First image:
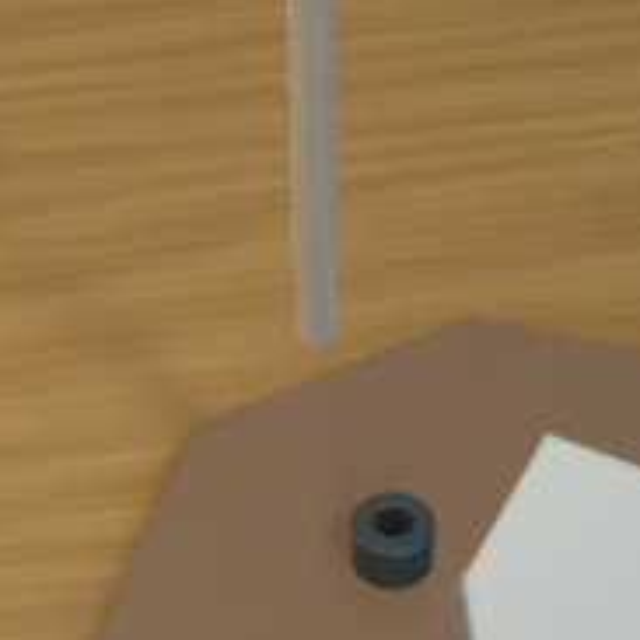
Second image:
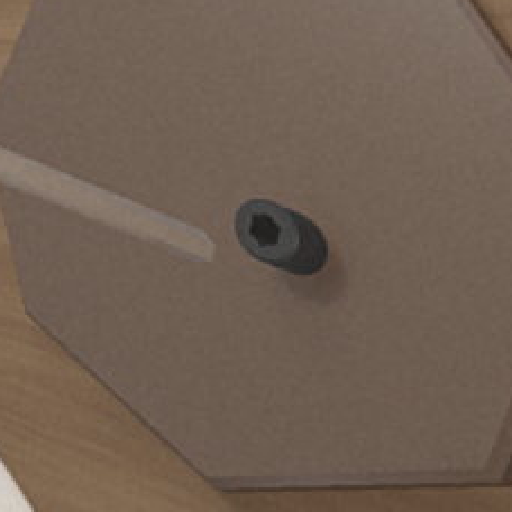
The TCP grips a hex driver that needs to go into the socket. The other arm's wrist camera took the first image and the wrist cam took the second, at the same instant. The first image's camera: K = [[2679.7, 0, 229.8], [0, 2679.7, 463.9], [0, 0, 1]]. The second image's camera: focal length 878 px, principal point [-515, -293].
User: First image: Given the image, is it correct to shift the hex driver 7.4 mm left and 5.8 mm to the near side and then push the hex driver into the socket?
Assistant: No. That move goes the wrong way. Move the hex driver 7.4 mm right and 5.8 mm to the near side. Then guide it straight in.
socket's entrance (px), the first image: [393, 521]
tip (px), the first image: [315, 333]
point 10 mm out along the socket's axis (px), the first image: [394, 453]
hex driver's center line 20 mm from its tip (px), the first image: [313, 174]
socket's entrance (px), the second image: [263, 229]
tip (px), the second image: [201, 246]
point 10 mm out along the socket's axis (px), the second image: [207, 206]
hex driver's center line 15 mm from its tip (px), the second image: [107, 208]
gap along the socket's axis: 20.2 mm
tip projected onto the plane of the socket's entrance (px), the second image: [322, 296]
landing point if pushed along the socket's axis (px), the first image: [317, 475]

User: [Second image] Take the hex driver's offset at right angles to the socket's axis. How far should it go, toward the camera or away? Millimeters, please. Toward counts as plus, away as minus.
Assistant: -7.8 mm

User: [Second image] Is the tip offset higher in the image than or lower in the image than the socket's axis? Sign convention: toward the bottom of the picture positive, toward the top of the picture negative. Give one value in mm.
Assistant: 5.1
